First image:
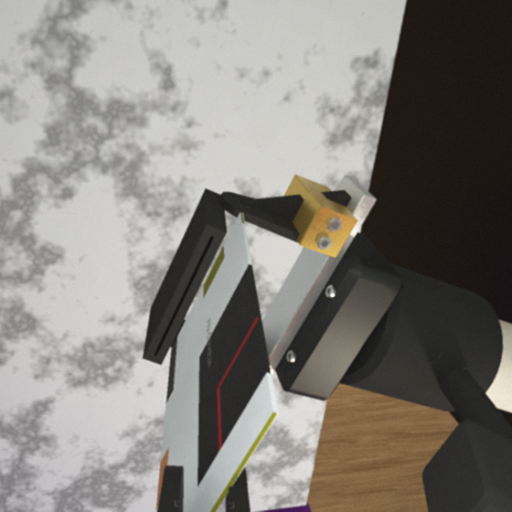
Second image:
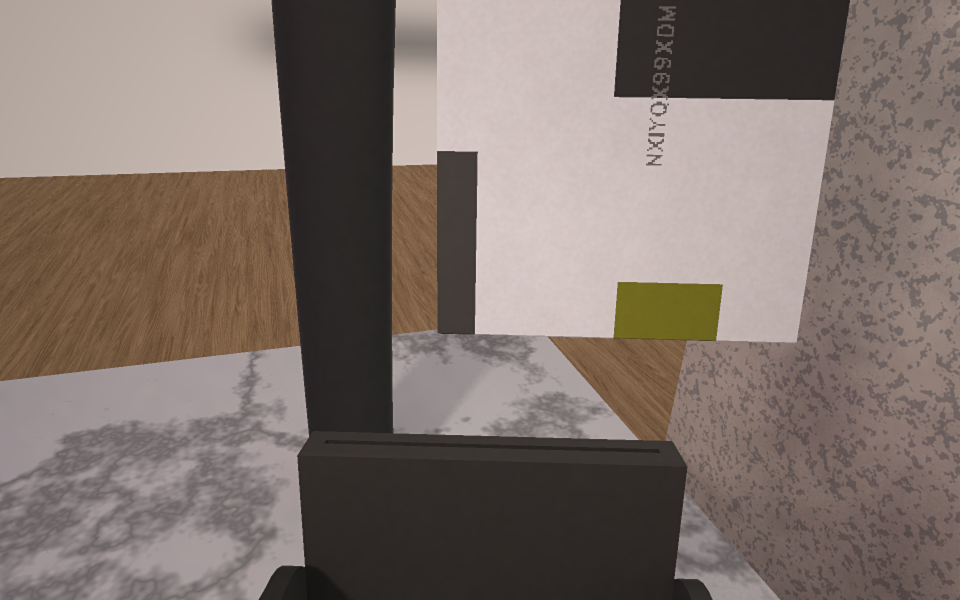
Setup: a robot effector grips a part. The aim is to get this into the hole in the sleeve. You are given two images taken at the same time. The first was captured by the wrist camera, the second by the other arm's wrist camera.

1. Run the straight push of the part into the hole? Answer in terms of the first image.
No. Move the part 7.5 mm left and 16.8 mm to the far side. Then guide it straight in.

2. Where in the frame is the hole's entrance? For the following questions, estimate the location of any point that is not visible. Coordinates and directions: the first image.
[182, 299]

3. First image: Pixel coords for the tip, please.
[204, 284]

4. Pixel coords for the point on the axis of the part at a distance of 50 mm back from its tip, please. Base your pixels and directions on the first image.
[205, 388]

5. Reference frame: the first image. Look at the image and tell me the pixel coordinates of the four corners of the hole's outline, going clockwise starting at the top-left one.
[209, 238], [213, 239], [157, 354], [154, 353]

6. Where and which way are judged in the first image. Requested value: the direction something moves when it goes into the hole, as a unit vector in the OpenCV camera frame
[0.00, -0.41, 0.91]

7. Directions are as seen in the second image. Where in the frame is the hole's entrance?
[491, 446]

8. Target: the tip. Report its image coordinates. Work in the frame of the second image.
[614, 337]

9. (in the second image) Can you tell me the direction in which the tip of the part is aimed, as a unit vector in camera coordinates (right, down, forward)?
[-0.02, 0.97, 0.25]

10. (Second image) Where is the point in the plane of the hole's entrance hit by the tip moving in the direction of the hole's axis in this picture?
[605, 451]

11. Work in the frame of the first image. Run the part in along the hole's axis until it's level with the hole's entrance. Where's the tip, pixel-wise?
[204, 258]
